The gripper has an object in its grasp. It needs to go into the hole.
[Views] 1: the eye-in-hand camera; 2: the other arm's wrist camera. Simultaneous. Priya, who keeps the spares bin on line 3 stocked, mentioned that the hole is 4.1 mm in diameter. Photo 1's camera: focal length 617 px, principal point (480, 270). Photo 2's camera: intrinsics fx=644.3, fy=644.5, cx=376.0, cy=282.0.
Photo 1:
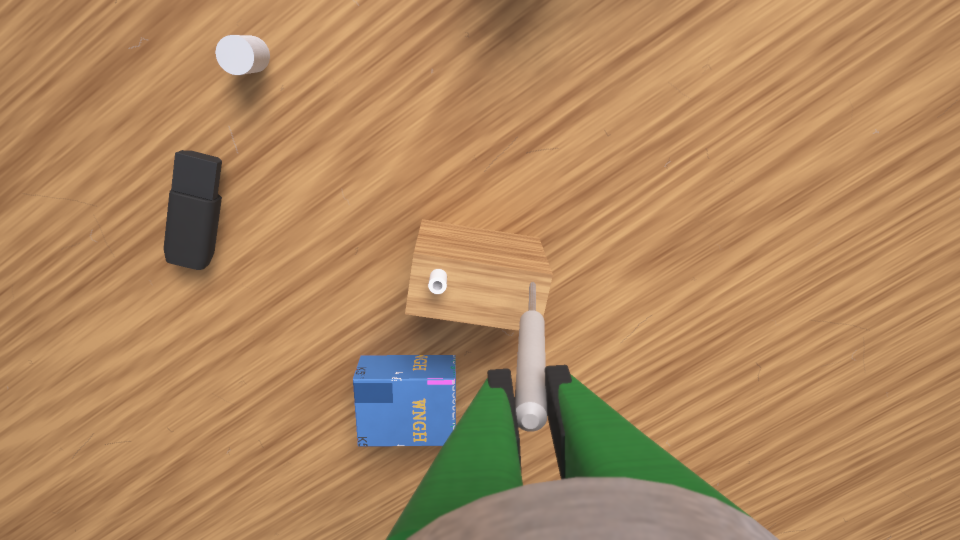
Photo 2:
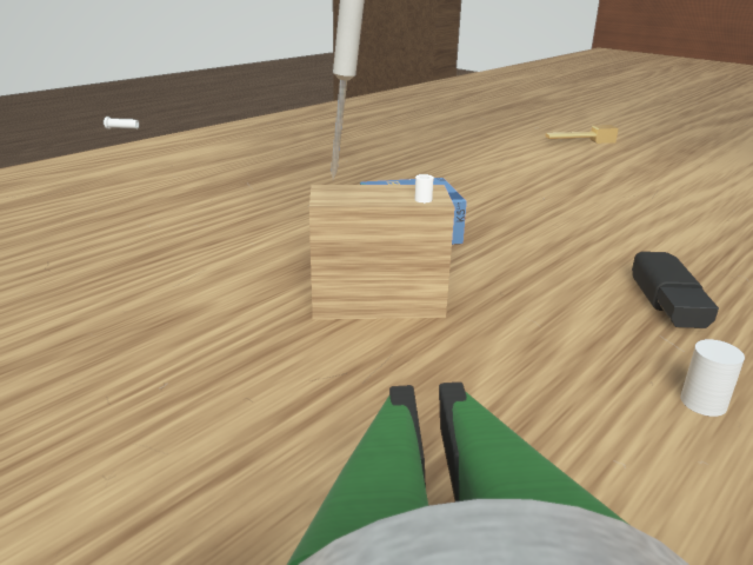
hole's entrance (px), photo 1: (437, 285)
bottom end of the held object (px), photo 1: (532, 282)
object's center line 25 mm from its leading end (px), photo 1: (532, 304)
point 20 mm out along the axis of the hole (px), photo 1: (435, 305)
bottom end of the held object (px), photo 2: (333, 180)
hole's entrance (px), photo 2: (424, 177)
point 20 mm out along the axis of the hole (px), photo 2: (427, 128)
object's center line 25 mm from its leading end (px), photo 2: (339, 116)
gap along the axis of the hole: 0.16 cm
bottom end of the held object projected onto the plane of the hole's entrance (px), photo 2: (333, 184)
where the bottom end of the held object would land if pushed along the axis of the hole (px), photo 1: (532, 280)
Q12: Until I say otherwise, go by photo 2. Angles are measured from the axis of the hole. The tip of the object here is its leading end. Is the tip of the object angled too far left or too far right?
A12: Too far left
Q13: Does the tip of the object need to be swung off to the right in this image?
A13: Yes.
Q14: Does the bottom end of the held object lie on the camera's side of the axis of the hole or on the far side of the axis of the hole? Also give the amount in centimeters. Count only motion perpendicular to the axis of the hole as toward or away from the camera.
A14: 1.08 cm to the camera's side
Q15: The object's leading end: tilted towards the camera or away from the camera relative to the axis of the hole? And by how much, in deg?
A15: 1° away
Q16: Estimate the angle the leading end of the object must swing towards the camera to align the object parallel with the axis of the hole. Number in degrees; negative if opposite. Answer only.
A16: 1
